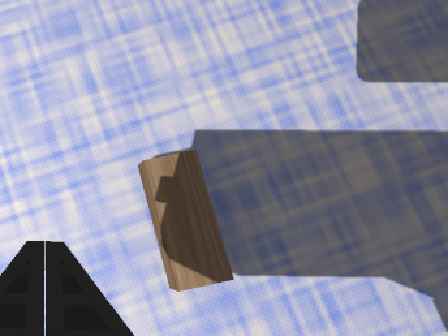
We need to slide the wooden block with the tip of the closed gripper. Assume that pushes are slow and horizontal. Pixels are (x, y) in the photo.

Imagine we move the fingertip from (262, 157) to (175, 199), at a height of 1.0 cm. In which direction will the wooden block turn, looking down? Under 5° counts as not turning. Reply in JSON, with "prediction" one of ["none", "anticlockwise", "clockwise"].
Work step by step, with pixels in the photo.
In the photo, it goes mostly left.
The center of mass is at (182, 219).
The push's line passes above the center of mass.
Pushing left, above the center of mass, turns it counterclockwise.
Answer: {"prediction": "anticlockwise"}
